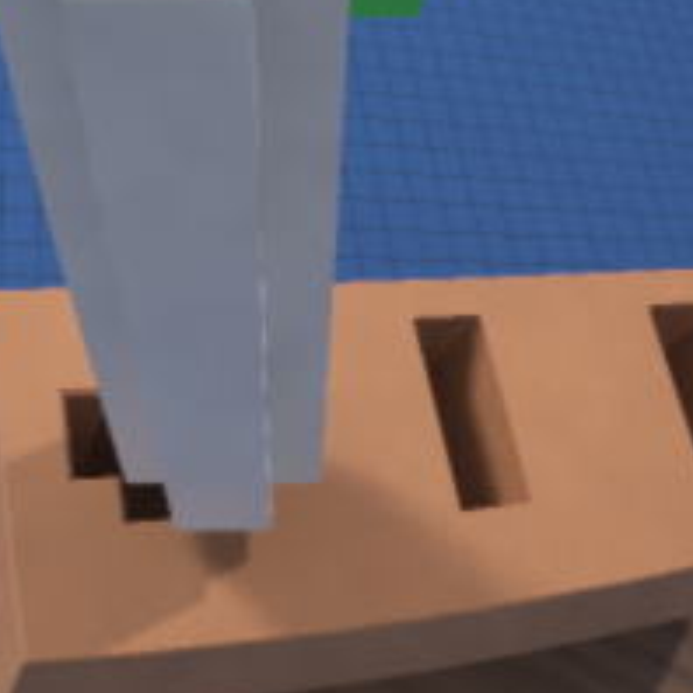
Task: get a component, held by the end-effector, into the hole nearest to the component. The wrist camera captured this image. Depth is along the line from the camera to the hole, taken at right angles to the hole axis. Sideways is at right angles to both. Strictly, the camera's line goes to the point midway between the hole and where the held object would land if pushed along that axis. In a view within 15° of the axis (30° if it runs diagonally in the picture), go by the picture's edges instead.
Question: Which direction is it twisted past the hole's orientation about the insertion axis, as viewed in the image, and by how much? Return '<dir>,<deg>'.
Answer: clockwise,10.6

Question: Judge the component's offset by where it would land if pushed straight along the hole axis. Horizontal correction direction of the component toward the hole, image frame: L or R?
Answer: L

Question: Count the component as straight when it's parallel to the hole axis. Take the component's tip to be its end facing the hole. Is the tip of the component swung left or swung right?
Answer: It's swung right.

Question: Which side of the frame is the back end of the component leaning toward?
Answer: Left

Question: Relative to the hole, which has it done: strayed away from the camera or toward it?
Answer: toward

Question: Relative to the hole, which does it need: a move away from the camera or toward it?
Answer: away
